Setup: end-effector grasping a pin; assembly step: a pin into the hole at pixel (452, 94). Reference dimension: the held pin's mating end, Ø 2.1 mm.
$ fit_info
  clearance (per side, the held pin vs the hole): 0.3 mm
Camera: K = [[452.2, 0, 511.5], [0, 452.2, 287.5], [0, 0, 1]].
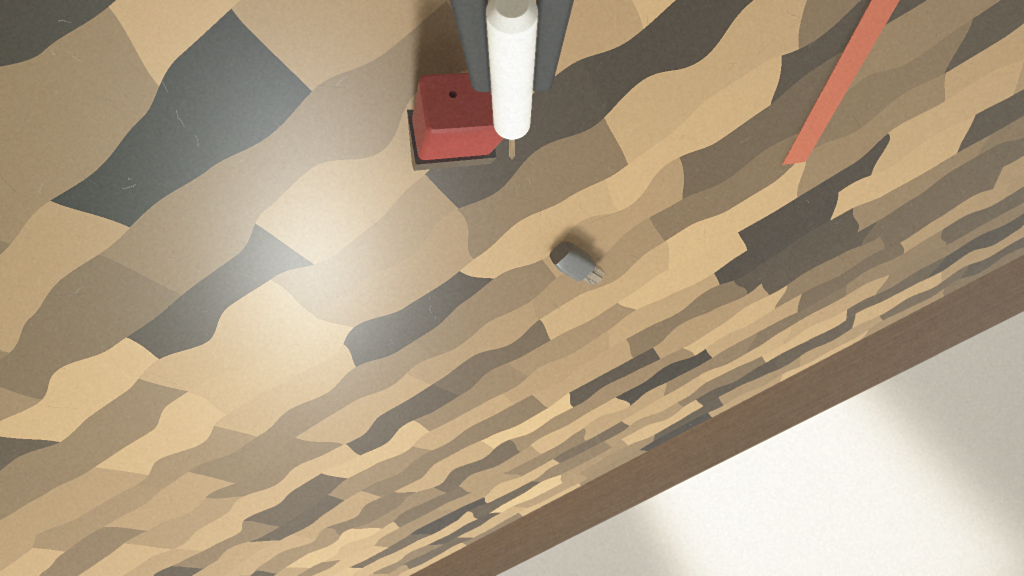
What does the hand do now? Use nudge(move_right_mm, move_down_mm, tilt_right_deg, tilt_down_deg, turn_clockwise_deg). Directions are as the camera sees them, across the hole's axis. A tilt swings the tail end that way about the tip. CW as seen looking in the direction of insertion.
nudge(-19.8, -22.5, 15, 15, 0)
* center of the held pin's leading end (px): x=511, y=159
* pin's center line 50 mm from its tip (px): x=511, y=57
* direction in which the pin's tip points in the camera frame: [0.00, 0.22, 0.98]
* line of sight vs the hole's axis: 22 degrees
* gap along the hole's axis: 5.7 mm
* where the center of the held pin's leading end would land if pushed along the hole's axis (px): x=507, y=162
